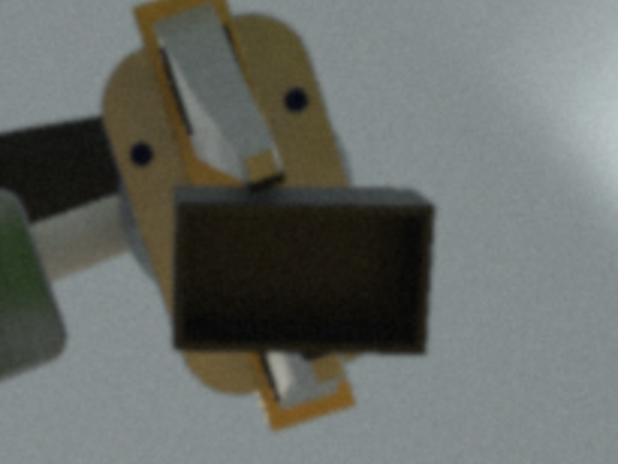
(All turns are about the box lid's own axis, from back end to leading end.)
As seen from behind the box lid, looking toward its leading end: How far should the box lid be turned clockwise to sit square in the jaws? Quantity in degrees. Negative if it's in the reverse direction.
20
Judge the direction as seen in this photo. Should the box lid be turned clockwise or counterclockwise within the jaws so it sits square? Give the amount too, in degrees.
Counterclockwise, 20 degrees
